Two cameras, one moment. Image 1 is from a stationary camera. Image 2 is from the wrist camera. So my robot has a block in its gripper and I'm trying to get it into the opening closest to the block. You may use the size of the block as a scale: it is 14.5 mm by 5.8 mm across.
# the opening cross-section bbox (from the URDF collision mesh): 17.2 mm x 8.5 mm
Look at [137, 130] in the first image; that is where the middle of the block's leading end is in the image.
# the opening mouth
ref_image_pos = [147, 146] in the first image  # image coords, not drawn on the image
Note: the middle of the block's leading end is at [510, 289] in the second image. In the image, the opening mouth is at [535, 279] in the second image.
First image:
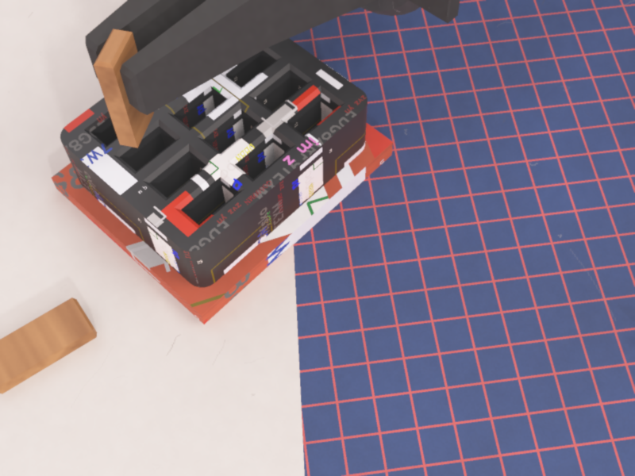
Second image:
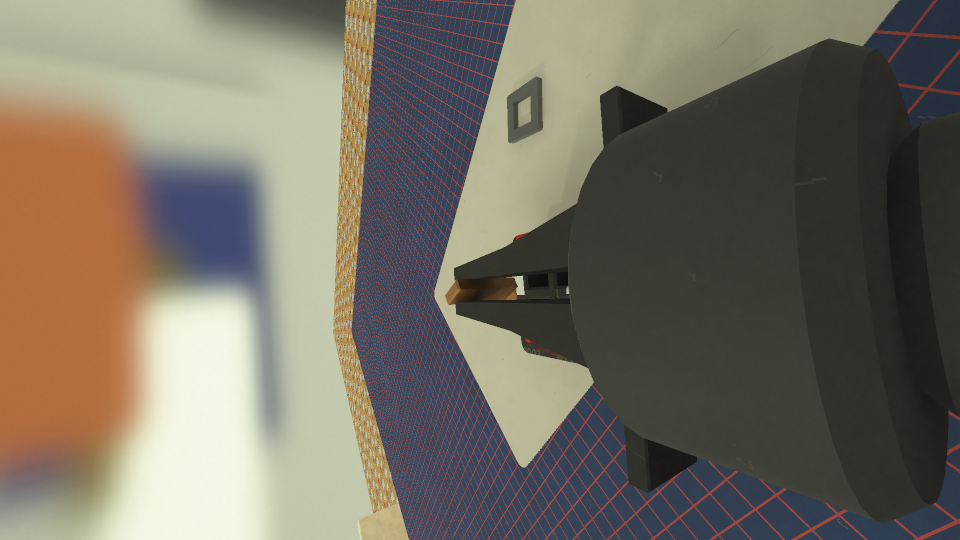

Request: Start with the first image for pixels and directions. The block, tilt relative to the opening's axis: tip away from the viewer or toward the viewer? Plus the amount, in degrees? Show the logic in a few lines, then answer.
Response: Tip at [137, 130]
30 mm back along its center line: [116, 60]
If it were straight, that would be at [116, 65]
The difference has a component of 4.7 px away from the viewer
At about 2.68 px/mm, that's 4.7 / 2.68 = 1.8 mm
Its tail end leans asin(1.8 / 30) = 3° that way, so its tip points toward the viewer
Answer: 3 deg toward
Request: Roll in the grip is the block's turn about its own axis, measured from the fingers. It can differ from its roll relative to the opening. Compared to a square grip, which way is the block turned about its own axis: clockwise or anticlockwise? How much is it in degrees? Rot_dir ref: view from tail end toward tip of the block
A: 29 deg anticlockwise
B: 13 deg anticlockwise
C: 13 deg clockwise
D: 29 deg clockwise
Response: A
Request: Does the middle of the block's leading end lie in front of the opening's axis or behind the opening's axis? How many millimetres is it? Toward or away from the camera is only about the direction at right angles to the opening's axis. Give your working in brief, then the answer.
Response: The first image: tip at [137, 130], opening at [147, 146]
The second image: tip at [510, 289], opening at [535, 279]
Let g be the gap along the axis, d the offset away from the first image's camera, and s the offset to the right in the first image
s ≈ -1.3 mm
In the first image it looks 5.3 mm out along the axis: 0.61 g + 0.79 d = 5.3
In the second image it looks 13.9 mm out along the axis: 0.77 g - 0.3 d - 0.57 s = 13.9
Solving: g = 15.1 mm, d = -5.0 mm
Answer: 5.0 mm in front
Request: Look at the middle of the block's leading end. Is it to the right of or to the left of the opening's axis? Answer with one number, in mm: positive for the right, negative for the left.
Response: -1.3
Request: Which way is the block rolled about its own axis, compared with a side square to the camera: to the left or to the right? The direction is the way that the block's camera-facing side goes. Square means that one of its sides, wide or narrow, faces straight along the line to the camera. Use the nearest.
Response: Left
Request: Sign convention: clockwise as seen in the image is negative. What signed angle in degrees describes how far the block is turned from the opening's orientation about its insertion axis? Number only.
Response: 29
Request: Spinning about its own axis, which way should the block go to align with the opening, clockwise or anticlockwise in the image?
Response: It should go clockwise.
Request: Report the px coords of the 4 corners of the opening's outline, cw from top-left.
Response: [118, 154], [158, 123], [175, 137], [135, 169]
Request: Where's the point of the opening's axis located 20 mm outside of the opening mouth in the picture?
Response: [134, 107]
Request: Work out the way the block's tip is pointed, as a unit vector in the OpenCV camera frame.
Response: [0.02, 0.55, 0.83]
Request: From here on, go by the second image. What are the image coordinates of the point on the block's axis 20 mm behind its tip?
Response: [478, 290]
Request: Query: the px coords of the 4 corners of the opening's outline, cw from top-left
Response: [525, 272], [545, 270], [547, 286], [526, 287]
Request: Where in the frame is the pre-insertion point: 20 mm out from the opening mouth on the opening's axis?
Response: [505, 282]
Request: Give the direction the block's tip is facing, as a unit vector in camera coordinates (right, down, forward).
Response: [0.84, -0.01, 0.54]
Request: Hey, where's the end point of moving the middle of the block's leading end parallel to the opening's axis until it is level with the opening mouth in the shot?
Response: [532, 286]
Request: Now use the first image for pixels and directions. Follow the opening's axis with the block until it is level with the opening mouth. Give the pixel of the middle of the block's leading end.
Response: [146, 158]
